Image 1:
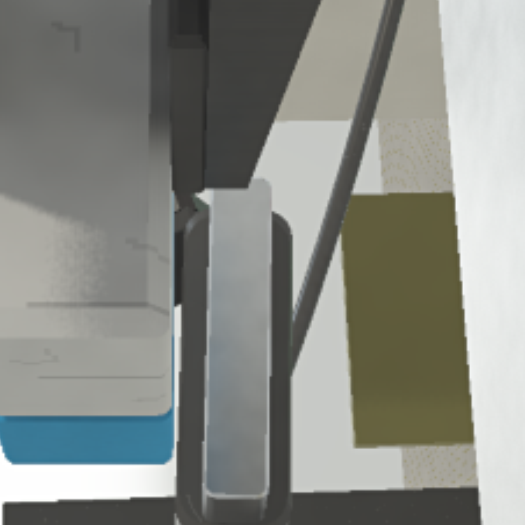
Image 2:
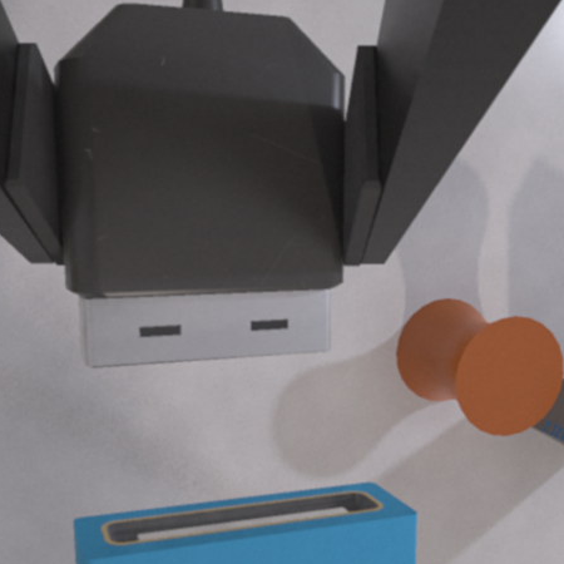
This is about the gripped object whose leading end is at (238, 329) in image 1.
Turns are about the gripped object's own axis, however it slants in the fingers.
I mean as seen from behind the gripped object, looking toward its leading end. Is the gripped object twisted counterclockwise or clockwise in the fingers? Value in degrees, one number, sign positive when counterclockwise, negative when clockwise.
20
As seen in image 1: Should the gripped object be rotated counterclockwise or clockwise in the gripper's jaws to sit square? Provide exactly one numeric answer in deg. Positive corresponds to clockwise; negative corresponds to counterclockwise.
-20
